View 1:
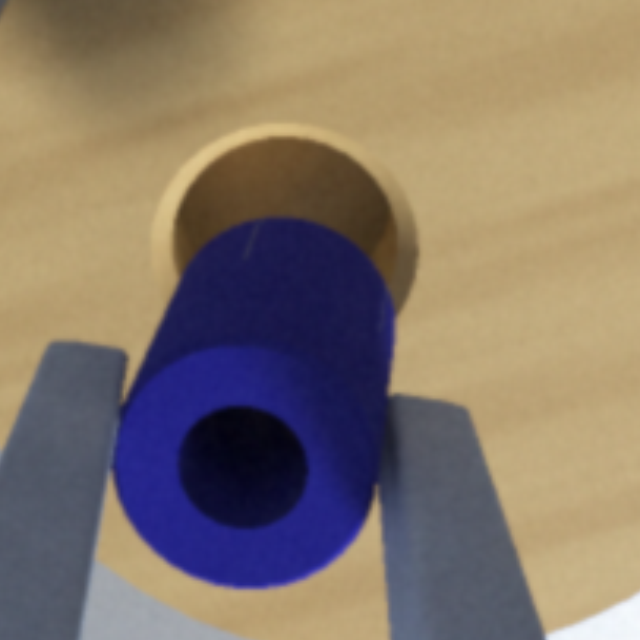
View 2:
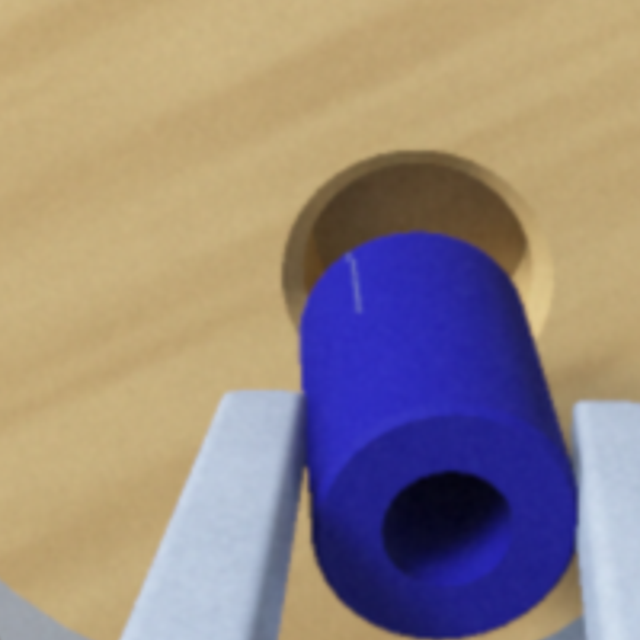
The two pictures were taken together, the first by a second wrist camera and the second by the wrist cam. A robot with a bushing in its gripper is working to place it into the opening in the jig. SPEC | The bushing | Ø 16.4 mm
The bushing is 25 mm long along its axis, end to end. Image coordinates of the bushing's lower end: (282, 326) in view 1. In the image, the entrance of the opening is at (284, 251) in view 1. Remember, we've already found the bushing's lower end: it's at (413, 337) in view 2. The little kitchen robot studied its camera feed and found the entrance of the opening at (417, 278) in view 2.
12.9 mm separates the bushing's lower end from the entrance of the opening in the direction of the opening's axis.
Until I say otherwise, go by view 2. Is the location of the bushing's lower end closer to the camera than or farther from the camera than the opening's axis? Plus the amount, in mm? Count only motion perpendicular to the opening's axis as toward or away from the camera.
Closer, 0.6 mm

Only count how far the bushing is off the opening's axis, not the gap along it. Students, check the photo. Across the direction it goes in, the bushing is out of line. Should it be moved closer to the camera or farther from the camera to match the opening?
Farther

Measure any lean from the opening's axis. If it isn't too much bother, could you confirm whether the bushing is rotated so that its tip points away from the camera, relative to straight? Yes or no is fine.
No

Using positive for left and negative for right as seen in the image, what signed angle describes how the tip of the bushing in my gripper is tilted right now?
6.3°

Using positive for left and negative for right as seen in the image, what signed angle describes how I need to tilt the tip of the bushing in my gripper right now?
-6.3°
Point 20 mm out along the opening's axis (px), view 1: (285, 359)
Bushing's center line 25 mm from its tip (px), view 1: (243, 465)
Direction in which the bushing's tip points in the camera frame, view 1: [0.11, -0.22, 0.97]
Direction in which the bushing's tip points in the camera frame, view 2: [-0.09, -0.34, 0.94]
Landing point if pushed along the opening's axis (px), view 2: (418, 270)
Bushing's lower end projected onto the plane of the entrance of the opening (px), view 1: (282, 258)
